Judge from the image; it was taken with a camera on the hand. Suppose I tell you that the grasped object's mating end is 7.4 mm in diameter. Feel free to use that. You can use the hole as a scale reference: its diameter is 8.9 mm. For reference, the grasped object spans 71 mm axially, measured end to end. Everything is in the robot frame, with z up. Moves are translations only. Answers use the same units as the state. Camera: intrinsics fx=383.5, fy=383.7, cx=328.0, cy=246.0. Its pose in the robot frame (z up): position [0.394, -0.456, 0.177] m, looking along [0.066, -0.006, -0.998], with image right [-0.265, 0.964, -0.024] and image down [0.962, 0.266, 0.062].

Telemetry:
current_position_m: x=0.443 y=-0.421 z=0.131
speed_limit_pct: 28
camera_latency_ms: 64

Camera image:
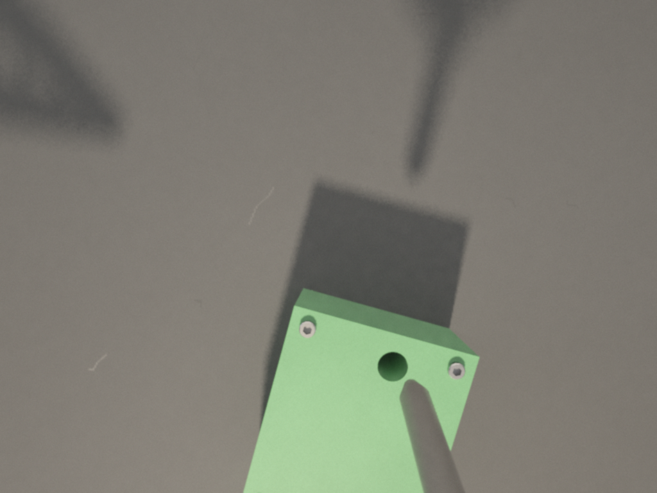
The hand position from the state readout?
x=0.443 y=-0.421 z=0.131
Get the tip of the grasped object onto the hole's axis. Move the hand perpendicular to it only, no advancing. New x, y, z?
x=0.445 y=-0.423 z=0.131
